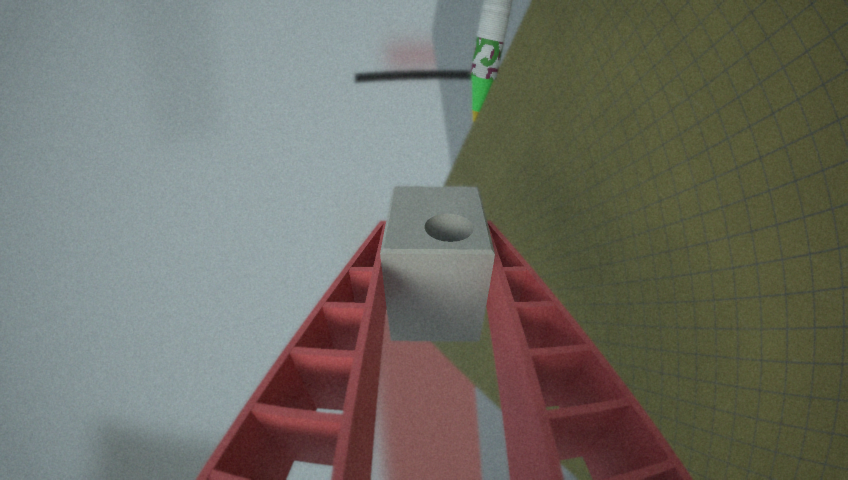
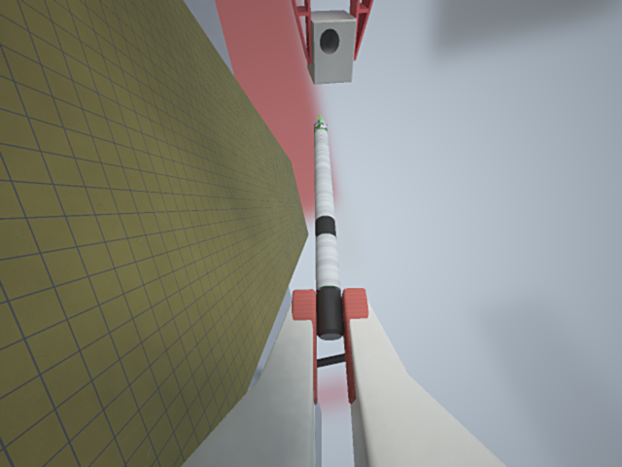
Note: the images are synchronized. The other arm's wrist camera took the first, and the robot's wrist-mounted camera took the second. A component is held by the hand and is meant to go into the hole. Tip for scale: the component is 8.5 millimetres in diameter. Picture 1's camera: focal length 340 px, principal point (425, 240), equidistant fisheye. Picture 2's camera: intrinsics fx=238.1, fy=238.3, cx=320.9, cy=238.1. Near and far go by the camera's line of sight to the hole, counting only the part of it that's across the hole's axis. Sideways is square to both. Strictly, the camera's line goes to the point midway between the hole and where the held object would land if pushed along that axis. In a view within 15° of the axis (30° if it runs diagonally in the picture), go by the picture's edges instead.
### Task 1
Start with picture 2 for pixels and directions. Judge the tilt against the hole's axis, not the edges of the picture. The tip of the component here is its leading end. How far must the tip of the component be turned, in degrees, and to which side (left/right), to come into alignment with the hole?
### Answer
7.0 degrees, left
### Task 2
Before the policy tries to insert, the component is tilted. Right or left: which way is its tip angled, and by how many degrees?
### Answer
Right, 7.0 degrees
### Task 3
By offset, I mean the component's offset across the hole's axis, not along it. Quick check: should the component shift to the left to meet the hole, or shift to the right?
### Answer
It should shift to the right.
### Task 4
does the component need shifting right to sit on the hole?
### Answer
yes
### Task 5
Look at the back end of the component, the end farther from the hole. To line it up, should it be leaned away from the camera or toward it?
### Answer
Away
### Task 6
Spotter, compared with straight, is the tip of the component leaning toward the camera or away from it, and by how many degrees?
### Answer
Away from the camera, 4.2°
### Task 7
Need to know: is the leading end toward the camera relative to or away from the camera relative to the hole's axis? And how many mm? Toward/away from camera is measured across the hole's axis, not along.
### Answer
Away, 27.1 mm
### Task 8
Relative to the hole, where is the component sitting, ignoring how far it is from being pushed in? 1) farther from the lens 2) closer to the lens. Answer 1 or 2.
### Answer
1
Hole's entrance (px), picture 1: (449, 226)
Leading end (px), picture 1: (473, 121)
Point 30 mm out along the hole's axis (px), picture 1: (453, 111)
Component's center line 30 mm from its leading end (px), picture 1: (491, 32)
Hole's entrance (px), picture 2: (329, 41)
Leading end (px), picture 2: (319, 115)
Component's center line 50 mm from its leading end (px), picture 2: (321, 155)
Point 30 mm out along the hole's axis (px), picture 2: (340, 55)
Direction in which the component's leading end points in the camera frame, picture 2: [-0.03, -0.77, 0.64]
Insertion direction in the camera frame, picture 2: [-0.17, -0.76, 0.63]
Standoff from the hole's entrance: 16.7 mm
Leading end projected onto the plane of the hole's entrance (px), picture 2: (316, 105)
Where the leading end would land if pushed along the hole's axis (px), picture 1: (470, 167)
